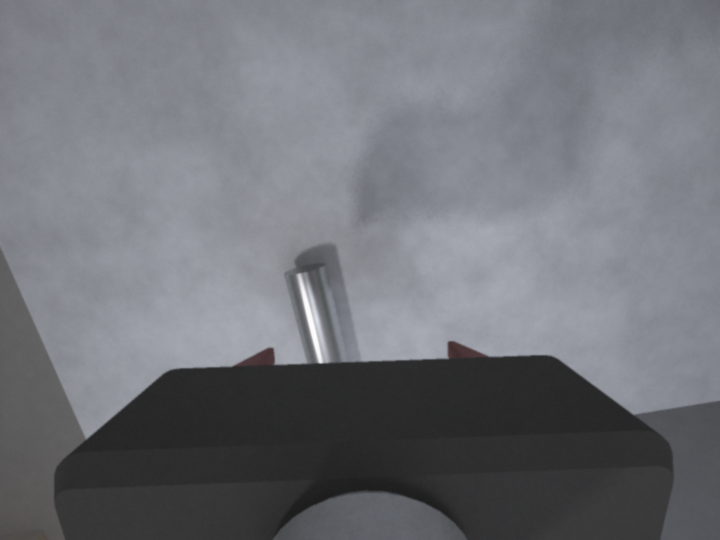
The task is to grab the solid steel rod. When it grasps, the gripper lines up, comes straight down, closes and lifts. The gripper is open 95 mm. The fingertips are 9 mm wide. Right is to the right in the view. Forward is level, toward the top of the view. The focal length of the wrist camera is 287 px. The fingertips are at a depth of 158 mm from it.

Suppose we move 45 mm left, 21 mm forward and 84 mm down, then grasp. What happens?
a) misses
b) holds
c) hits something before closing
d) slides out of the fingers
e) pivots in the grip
d

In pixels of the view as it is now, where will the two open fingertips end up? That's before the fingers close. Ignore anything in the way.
(246, 280) and (361, 276)
